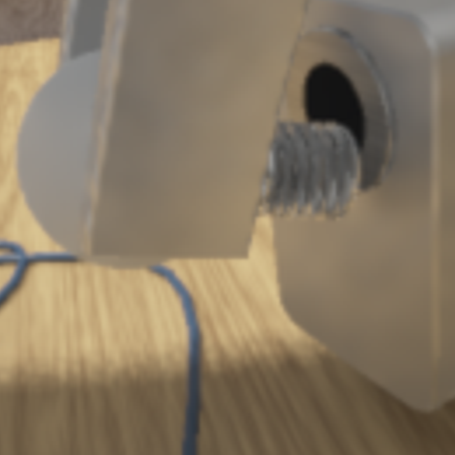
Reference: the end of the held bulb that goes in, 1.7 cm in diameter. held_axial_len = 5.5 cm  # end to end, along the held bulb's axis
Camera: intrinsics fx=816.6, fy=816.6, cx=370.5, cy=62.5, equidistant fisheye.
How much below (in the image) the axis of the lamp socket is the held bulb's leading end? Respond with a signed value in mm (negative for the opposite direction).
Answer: 10

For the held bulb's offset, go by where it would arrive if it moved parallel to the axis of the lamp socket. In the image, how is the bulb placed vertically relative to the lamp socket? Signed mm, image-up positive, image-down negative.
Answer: -10 mm

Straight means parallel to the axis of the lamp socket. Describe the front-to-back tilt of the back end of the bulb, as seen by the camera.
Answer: Leaning away from the camera

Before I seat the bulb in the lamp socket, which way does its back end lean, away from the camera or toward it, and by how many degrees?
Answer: Away from the camera, by 4 degrees.

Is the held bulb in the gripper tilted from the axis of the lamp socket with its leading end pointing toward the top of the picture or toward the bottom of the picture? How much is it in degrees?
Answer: Down, 20°

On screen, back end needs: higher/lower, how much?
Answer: Lower, 20°

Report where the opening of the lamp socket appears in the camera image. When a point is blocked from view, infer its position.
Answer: (332, 112)

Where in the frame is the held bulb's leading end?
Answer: (338, 172)

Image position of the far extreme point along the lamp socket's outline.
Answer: (307, 122)

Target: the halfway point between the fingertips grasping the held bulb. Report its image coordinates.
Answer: (133, 193)

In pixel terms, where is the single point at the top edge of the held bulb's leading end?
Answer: (337, 129)

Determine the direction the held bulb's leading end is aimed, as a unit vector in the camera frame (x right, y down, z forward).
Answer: [0.86, 0.11, 0.49]

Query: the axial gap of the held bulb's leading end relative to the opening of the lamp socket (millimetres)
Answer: 3 mm

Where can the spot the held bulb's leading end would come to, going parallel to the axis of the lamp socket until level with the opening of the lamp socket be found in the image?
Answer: (351, 167)
